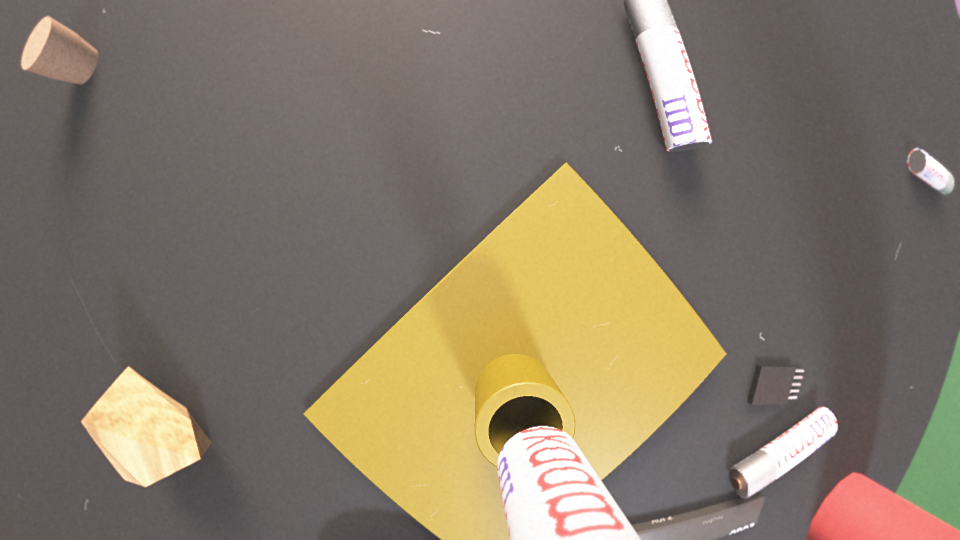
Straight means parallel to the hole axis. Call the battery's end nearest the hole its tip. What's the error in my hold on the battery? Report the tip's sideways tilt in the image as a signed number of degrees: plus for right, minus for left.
-2.2°
